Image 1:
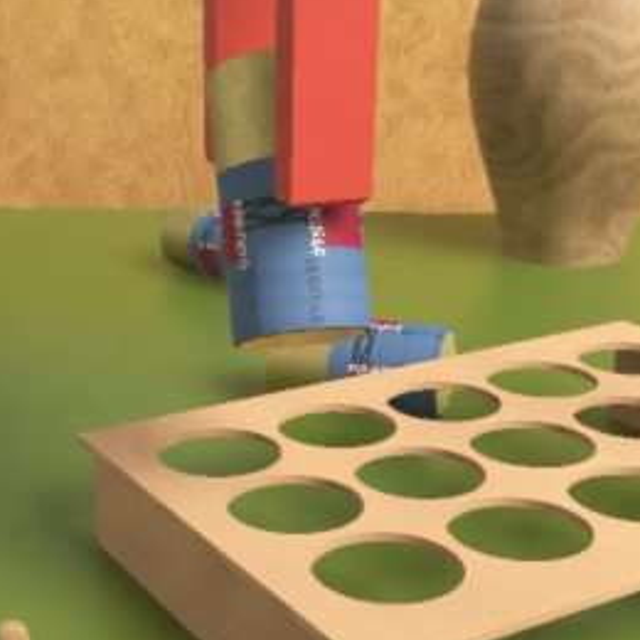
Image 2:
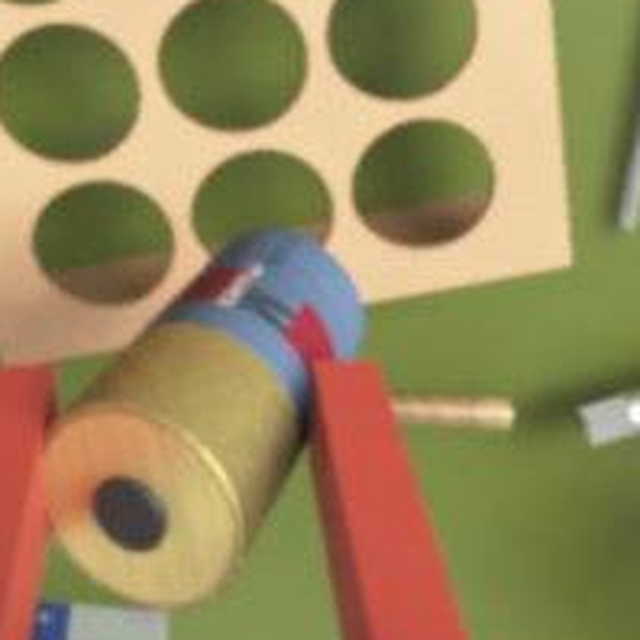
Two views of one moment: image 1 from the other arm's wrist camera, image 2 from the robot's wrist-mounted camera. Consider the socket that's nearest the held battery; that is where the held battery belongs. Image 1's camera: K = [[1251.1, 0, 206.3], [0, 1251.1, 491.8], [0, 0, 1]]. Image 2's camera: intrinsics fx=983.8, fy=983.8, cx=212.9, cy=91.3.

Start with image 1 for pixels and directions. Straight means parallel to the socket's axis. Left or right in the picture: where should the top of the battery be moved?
Right
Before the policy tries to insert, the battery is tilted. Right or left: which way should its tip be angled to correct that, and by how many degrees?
Left, 7 degrees
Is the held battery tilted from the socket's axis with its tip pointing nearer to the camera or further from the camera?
Nearer
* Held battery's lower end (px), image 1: (302, 339)
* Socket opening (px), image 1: (294, 503)
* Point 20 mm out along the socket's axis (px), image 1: (296, 407)
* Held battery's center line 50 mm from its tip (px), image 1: (275, 70)
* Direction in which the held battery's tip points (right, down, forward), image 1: [0.10, 0.99, 0.00]
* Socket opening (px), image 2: (262, 216)
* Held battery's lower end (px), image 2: (282, 306)
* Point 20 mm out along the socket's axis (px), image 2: (271, 268)
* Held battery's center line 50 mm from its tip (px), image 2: (132, 510)
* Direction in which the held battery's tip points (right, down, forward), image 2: [0.39, -0.25, 0.88]
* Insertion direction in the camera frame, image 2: [-0.03, -0.32, 0.95]
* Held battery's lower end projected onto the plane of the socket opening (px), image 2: (265, 212)
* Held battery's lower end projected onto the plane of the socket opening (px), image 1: (299, 503)
